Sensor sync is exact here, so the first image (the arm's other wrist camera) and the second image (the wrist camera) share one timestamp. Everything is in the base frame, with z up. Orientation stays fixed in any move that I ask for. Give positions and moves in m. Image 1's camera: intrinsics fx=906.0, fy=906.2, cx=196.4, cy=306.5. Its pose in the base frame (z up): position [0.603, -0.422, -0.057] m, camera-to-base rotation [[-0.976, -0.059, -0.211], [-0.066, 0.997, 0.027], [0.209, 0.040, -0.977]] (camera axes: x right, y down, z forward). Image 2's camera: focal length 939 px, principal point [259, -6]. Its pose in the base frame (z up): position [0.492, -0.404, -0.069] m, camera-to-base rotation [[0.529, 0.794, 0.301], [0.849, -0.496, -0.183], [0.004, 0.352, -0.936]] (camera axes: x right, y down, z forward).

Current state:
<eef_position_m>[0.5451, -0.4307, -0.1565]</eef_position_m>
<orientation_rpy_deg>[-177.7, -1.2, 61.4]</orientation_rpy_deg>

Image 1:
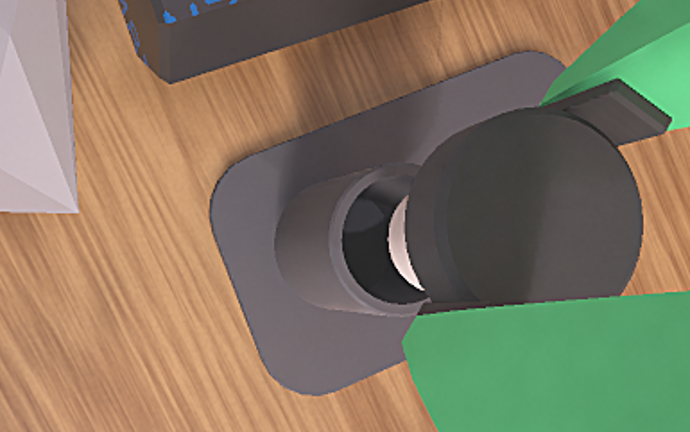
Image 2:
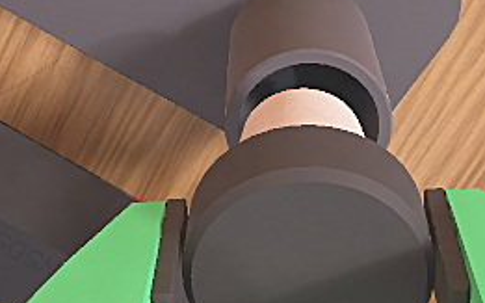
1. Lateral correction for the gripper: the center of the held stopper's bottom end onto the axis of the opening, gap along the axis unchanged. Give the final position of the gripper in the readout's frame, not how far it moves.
[0.5473, -0.4306, -0.1565]
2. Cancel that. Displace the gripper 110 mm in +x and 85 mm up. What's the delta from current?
[0.1100, 0.0000, 0.0850]
